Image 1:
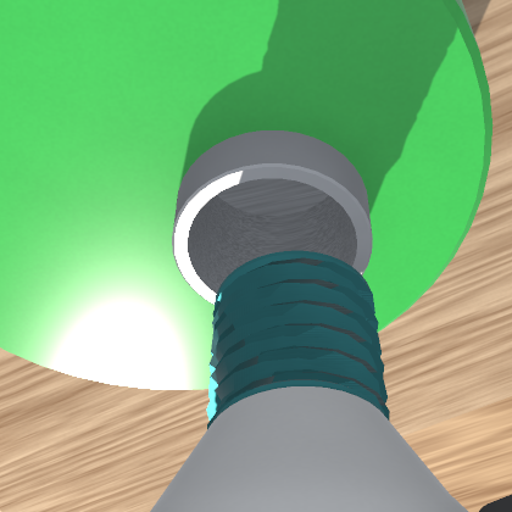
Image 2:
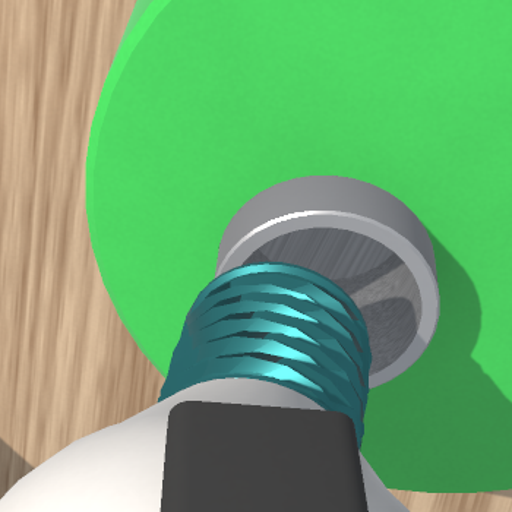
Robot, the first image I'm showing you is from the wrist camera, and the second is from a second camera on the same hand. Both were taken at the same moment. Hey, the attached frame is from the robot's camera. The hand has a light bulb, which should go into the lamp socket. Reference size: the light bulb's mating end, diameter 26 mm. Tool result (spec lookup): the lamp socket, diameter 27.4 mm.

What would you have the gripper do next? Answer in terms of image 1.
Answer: Swing the light bulb's tail end 5.3 deg toward the camera, pivoting on its leading end. Shift the light bulb 3.3 mm left and 5.3 mm toward the camera. Then guide it straight in.
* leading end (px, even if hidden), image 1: (293, 303)
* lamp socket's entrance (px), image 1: (272, 247)
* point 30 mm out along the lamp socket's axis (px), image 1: (271, 387)
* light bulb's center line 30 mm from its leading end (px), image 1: (300, 470)
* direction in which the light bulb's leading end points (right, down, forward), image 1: [-0.03, -0.64, 0.77]
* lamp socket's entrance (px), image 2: (324, 308)
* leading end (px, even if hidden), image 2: (278, 336)
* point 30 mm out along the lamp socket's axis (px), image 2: (322, 461)
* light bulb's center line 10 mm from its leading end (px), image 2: (268, 382)
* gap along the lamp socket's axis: 7.5 mm
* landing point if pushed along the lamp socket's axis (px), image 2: (280, 303)
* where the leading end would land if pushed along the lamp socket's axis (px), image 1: (293, 272)
